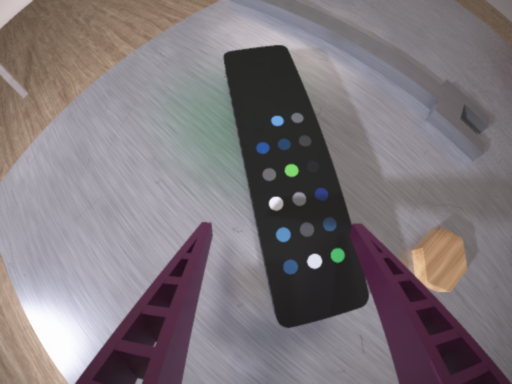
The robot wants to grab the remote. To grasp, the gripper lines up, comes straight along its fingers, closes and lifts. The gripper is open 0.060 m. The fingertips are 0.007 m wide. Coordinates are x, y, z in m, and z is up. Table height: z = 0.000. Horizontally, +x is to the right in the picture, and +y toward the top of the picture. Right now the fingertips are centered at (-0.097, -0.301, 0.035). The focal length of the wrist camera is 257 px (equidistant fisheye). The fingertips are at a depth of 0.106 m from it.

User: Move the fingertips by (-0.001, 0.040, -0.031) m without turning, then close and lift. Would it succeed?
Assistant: No.
